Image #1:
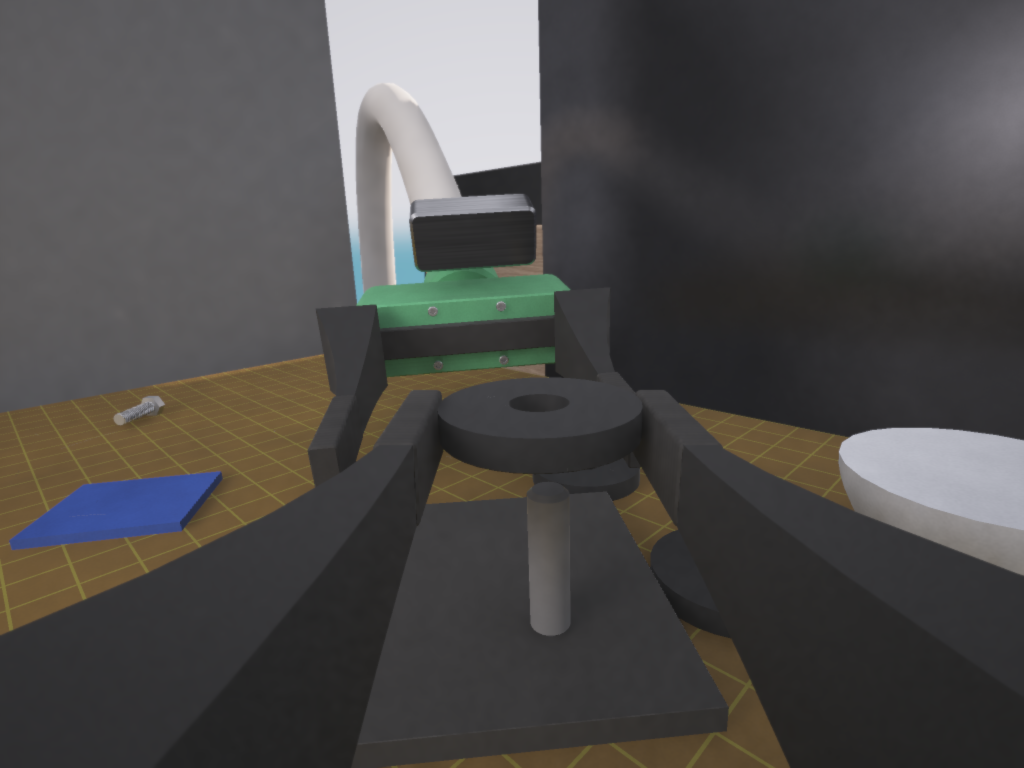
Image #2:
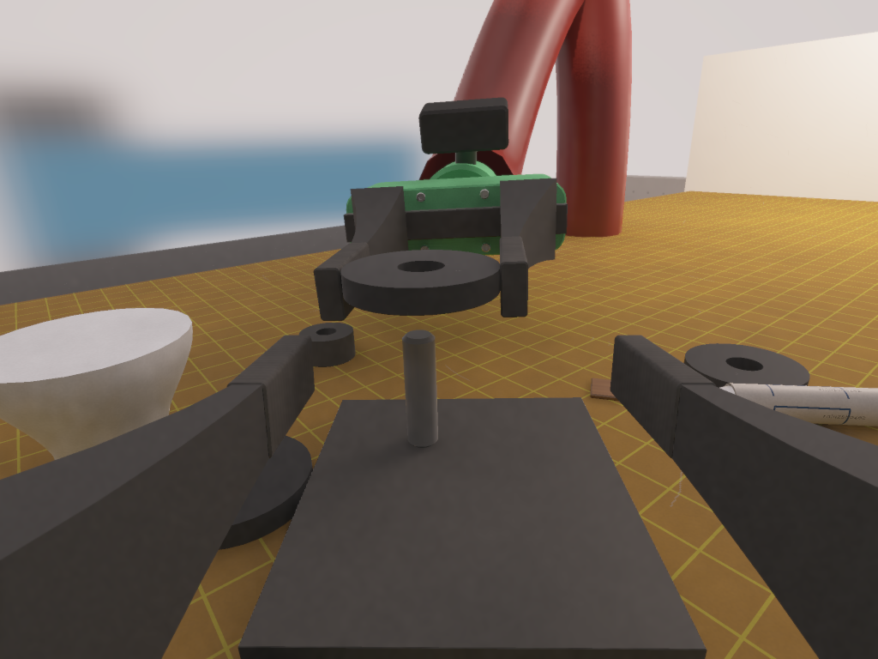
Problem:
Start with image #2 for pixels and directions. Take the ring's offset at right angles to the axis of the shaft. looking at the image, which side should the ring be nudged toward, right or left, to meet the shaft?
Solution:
left
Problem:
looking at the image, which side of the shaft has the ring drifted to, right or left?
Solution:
right
